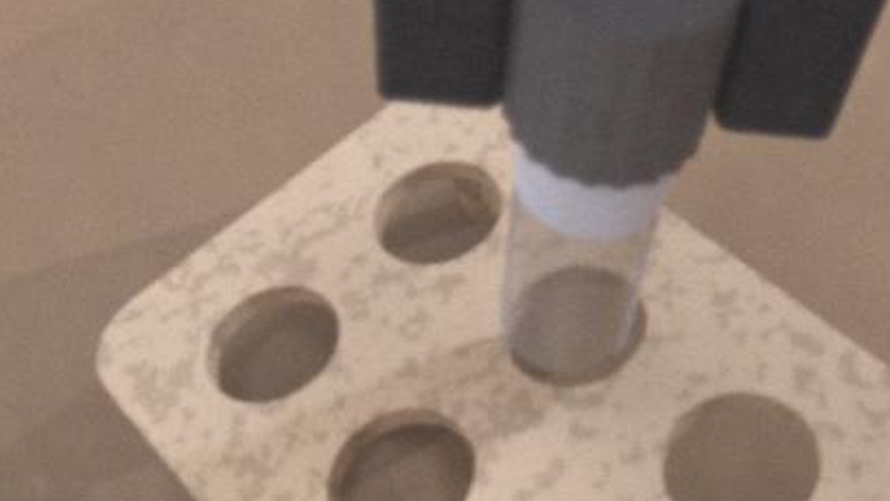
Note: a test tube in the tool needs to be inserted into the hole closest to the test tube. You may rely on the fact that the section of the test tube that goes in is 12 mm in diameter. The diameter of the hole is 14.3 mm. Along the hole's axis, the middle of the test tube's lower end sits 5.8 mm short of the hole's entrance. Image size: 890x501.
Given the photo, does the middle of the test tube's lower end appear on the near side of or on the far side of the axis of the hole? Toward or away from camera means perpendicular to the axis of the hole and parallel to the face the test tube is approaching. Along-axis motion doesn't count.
Near side

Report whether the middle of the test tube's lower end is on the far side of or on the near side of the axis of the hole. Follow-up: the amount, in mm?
Near side, 3 mm

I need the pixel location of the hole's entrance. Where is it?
[574, 324]

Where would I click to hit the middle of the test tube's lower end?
[563, 322]

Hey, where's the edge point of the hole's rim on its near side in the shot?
[593, 383]

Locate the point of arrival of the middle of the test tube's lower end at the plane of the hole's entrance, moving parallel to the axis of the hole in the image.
[574, 355]

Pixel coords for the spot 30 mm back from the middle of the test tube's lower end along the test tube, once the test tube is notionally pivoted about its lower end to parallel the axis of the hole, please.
[486, 89]

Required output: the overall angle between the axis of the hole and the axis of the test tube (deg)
17°
